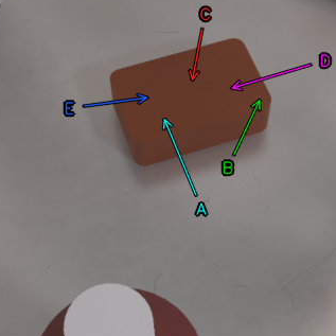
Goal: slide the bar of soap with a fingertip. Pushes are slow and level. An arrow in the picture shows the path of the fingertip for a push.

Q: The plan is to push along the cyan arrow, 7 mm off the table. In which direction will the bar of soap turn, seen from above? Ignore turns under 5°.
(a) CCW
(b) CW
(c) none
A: b
